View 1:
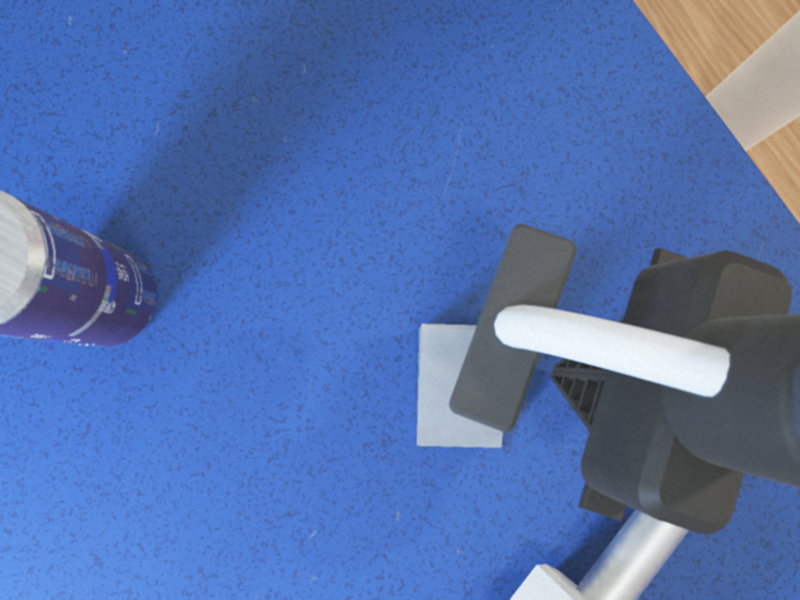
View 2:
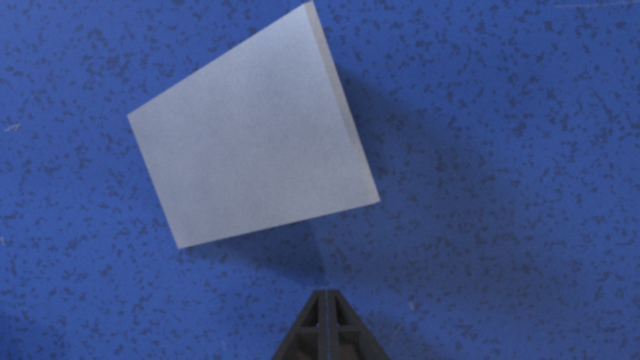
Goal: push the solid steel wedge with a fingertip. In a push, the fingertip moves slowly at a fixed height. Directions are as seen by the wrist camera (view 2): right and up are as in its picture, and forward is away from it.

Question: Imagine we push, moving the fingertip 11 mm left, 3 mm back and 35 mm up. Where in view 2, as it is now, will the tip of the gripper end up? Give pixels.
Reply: (288, 185)

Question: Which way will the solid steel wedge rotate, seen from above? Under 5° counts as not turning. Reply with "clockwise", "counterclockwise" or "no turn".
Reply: no turn

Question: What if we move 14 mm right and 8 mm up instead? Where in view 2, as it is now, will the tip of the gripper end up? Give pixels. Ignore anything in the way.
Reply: (374, 273)
